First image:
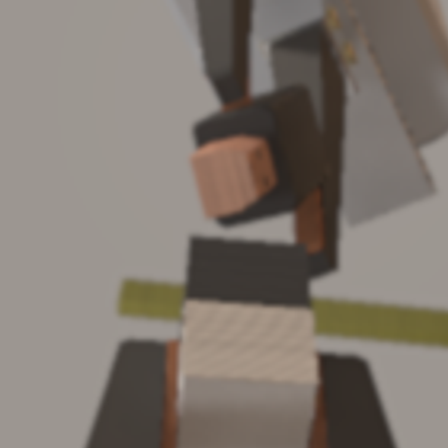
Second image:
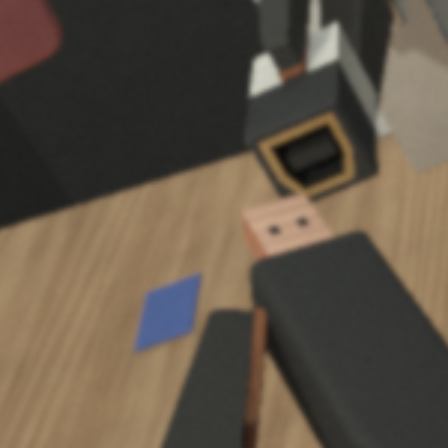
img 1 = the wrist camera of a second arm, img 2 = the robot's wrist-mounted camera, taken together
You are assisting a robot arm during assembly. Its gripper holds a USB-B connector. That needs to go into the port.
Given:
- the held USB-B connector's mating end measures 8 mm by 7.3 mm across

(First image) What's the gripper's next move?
Swing the USB-B connector's back end 11° to the left and 20° toward the viewer, pivoting on its tip. Roll it 22° anticlockwise, as seen from its back end. Shift the USB-B connector 2.1 mm to the right and 3.8 mm away from the viewer. Then guide it straight in.
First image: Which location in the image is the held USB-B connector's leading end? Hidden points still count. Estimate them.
(225, 181)
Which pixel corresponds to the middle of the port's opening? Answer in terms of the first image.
(242, 289)
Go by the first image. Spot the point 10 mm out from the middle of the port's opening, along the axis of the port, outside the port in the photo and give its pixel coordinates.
(242, 242)
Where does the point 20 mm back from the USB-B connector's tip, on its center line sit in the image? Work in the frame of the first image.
(255, 158)
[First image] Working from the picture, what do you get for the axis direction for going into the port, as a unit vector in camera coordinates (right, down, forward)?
[0.03, 0.44, -0.90]
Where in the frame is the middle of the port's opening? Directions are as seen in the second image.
(312, 158)
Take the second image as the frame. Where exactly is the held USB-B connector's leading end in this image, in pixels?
(273, 225)
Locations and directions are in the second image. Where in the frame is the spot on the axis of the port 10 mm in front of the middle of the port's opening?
(310, 196)
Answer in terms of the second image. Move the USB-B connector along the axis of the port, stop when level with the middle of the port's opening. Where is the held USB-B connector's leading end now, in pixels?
(280, 154)
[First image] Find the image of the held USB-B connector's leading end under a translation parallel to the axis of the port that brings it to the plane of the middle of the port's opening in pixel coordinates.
(223, 261)
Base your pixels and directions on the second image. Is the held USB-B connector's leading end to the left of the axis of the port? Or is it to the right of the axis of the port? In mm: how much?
Left, 4.3 mm
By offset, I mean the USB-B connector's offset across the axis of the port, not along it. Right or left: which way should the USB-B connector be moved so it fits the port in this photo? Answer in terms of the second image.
right
